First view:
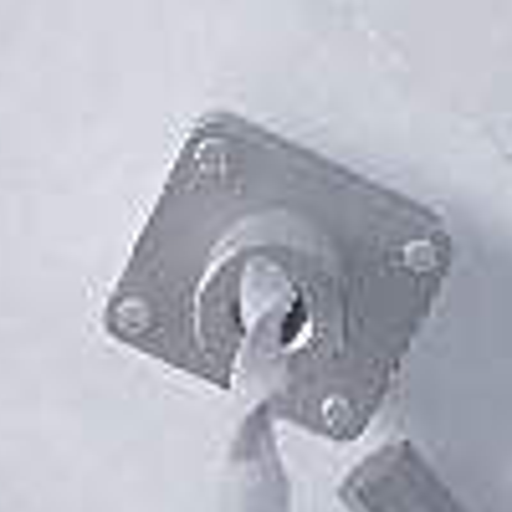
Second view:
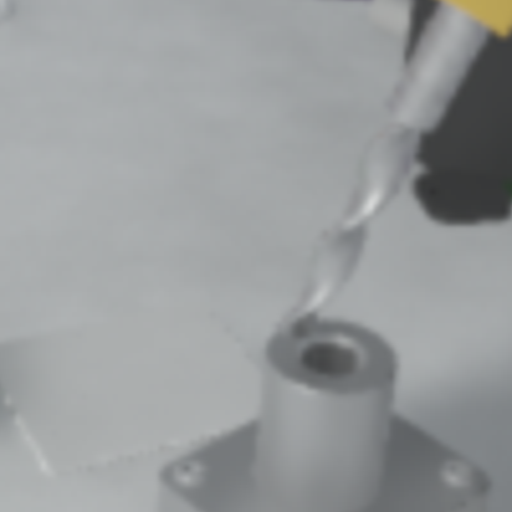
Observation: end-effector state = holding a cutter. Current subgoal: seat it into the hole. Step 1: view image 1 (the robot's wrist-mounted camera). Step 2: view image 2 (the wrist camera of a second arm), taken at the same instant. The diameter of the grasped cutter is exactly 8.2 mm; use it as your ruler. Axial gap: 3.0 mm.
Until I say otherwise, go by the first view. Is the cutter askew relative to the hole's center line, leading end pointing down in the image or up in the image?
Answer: Up
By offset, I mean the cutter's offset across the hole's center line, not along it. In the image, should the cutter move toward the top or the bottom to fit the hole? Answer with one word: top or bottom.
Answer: bottom
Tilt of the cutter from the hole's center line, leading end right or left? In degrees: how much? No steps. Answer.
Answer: Right, 1°
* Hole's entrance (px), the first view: (271, 316)
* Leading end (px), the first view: (270, 274)
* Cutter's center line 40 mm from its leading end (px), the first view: (257, 446)
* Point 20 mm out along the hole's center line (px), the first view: (267, 353)
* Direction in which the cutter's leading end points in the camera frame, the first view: [0.08, -0.45, 0.89]
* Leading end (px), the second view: (293, 329)
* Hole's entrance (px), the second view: (331, 354)
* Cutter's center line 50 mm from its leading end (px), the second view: (417, 102)
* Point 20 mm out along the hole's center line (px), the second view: (342, 254)
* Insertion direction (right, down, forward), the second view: [-0.05, 0.85, 0.52]
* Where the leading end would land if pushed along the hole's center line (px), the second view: (292, 344)
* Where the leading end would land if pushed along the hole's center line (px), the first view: (271, 269)
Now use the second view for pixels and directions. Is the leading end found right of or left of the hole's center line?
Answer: Left
